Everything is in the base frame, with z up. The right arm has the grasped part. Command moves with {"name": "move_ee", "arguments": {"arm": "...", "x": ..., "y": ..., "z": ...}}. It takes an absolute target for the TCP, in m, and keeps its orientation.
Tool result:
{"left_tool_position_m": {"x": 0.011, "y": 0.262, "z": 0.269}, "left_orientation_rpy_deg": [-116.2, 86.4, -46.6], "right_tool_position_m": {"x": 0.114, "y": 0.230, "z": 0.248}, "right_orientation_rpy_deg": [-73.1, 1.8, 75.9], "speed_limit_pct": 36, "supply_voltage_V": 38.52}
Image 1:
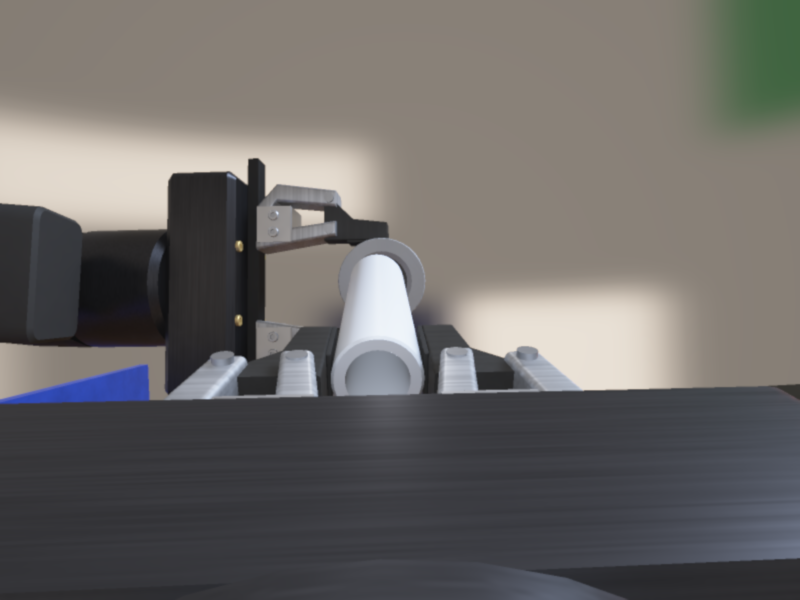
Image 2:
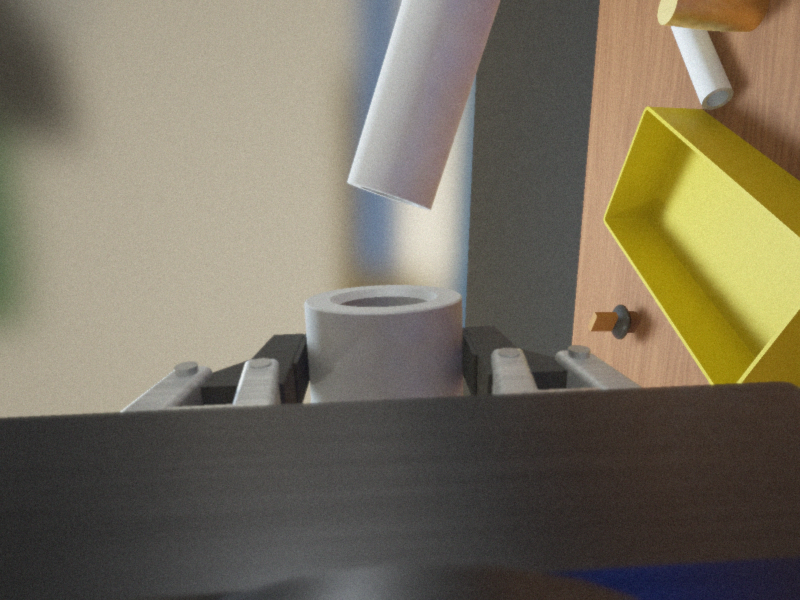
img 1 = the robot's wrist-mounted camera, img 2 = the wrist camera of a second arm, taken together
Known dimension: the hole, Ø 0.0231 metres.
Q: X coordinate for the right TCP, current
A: 0.114

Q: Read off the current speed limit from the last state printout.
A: 36%

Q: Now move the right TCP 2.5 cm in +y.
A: {"name": "move_ee", "arguments": {"arm": "right", "x": 0.114, "y": 0.255, "z": 0.248}}
